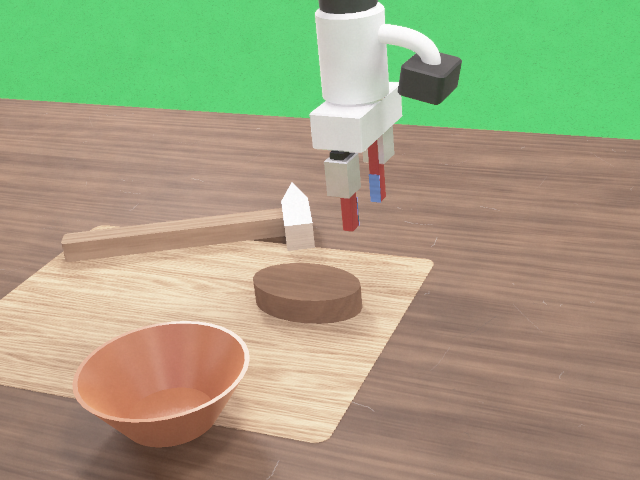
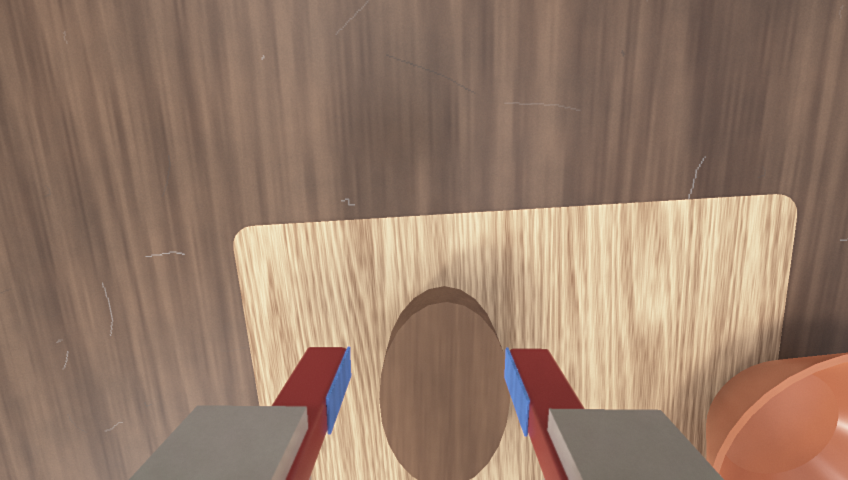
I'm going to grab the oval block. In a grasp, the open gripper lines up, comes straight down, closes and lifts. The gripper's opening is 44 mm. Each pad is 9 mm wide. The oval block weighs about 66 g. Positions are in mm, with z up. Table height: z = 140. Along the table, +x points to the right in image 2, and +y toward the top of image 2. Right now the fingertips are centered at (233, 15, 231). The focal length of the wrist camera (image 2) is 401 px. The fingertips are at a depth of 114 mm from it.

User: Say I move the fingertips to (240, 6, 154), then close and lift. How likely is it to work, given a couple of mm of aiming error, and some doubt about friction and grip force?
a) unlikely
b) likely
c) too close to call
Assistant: a

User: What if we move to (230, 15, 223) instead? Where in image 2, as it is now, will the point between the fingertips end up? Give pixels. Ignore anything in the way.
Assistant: (419, 349)

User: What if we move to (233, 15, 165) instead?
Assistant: (428, 287)

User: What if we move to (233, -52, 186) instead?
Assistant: (427, 450)

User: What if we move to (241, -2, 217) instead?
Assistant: (452, 385)
